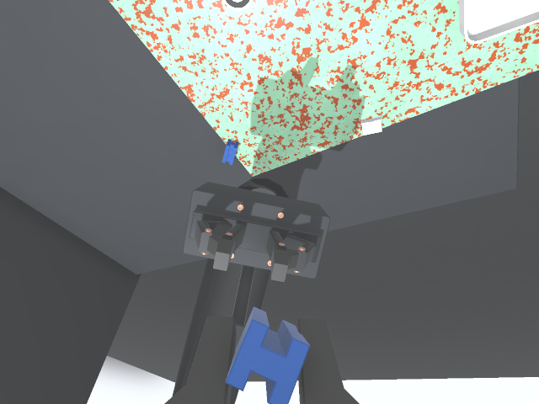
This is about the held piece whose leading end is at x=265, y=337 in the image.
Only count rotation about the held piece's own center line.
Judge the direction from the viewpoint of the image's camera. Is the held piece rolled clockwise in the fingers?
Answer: Yes
